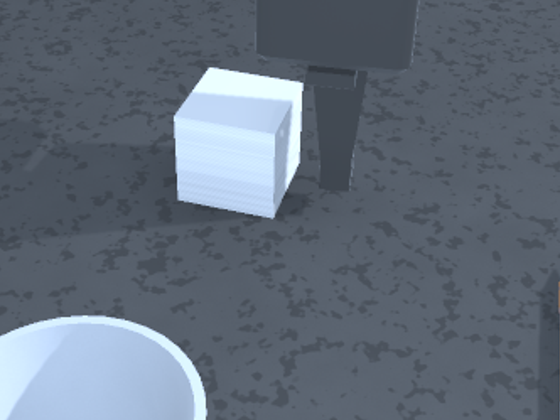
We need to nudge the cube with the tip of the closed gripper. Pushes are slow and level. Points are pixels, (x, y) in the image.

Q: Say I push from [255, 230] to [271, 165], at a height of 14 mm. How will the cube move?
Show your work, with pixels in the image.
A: In the image, it goes mostly up.
The center of mass is at [240, 141]. Projected to the push's height, it's at [240, 158].
The push's line passes right of the center of mass.
Pushing up, right of the center of mass, turns it counterclockwise.
Answer: It slides, and turns counterclockwise by about 35° (seen from above).
